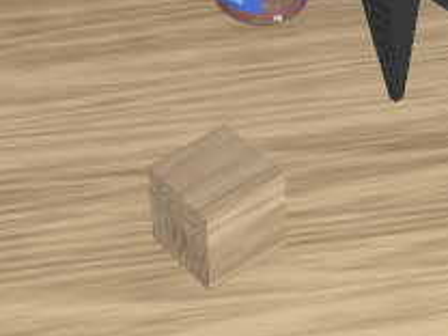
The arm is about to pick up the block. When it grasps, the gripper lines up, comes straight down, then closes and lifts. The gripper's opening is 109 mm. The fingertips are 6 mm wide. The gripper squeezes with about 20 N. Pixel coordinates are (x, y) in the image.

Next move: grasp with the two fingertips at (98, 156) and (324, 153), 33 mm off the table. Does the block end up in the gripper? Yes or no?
No
